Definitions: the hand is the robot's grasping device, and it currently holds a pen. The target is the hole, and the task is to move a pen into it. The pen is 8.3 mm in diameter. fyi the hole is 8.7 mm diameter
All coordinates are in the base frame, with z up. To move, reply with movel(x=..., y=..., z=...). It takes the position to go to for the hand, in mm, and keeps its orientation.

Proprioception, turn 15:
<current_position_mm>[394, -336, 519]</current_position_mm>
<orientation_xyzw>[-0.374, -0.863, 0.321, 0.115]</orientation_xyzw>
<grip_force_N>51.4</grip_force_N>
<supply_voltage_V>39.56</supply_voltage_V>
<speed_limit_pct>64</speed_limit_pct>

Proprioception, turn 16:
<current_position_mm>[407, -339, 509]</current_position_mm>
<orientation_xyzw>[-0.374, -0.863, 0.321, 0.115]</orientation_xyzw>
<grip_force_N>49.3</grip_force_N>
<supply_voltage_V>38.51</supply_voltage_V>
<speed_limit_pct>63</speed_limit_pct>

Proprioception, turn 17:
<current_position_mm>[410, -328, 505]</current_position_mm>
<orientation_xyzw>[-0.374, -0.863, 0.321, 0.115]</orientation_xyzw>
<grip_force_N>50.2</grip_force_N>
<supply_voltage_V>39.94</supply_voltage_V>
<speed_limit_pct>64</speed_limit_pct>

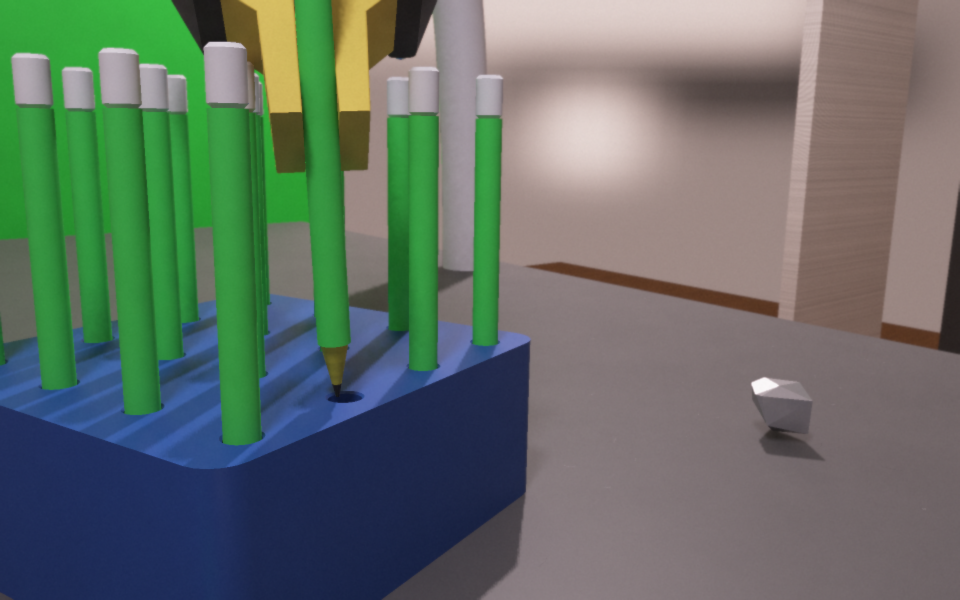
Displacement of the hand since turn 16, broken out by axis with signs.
[3, 11, -4]

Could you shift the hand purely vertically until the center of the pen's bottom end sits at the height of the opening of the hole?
movel(x=410, y=-328, z=505)
